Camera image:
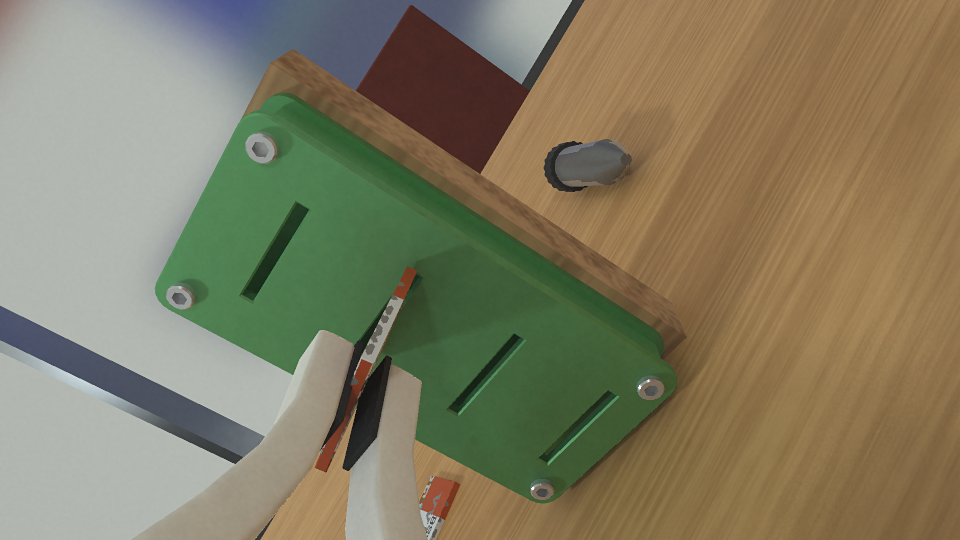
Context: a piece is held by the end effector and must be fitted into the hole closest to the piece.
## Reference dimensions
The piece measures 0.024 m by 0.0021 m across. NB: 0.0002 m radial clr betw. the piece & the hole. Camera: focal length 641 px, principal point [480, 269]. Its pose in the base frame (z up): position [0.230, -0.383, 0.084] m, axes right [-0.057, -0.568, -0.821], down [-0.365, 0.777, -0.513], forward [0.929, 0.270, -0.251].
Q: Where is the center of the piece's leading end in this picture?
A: [391, 316]
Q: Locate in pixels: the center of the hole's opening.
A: [384, 318]
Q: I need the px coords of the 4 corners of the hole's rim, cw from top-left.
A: [411, 272], [421, 278], [359, 361], [349, 355]
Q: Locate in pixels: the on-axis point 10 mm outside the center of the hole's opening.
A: [375, 347]
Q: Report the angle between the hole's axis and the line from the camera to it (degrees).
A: 34 degrees
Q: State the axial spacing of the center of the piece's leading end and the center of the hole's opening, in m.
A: 0.0011 m
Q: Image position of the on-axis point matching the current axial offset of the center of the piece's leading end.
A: [383, 321]
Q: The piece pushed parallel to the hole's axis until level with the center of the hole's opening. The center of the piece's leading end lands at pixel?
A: [392, 313]
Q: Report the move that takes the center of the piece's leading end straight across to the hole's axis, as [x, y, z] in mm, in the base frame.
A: [0.3, 1.9, 0.7]
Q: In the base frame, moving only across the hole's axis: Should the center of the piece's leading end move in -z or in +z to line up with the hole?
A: +z
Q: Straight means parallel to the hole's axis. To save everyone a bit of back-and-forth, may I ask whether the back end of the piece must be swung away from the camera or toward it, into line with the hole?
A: Away
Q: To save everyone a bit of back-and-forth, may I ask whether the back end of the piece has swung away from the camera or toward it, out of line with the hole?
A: Toward
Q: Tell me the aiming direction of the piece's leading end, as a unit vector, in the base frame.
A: [0.98, -0.15, -0.10]
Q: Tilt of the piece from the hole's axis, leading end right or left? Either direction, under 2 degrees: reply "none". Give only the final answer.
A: right
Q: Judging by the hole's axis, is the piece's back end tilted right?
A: no
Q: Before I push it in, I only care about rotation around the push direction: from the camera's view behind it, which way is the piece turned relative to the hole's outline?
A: Counterclockwise
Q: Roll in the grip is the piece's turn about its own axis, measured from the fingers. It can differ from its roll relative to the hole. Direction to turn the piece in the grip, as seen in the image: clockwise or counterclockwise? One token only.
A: clockwise
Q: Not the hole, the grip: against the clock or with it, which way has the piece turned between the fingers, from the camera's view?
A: against
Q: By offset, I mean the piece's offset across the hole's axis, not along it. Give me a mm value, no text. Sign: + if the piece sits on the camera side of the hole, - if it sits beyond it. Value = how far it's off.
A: 1.6
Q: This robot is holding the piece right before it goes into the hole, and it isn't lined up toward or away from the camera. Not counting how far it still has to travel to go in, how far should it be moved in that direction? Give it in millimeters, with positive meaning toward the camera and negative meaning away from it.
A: -1.6 mm
